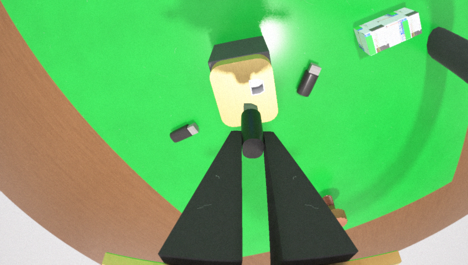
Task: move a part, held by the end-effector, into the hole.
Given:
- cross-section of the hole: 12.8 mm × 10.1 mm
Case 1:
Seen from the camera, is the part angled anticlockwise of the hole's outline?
No
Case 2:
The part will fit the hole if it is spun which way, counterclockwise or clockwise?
counterclockwise
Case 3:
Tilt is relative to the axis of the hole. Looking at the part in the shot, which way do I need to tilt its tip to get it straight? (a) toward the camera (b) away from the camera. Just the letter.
b
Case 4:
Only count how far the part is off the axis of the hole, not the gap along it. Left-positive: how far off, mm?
7 mm
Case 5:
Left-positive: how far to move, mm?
-7 mm
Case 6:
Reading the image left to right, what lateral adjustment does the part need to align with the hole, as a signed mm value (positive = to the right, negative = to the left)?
+7 mm
